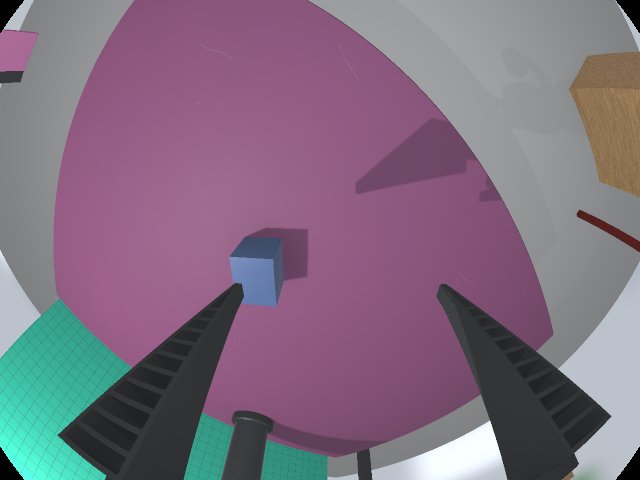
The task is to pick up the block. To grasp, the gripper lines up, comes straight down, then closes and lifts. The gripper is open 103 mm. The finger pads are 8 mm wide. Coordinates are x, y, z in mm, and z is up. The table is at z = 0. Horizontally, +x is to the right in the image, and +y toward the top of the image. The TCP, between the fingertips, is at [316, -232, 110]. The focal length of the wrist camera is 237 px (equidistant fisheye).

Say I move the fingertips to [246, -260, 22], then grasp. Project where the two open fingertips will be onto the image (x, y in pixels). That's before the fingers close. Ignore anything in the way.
[206, 256] and [314, 259]

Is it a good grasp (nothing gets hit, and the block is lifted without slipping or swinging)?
Yes
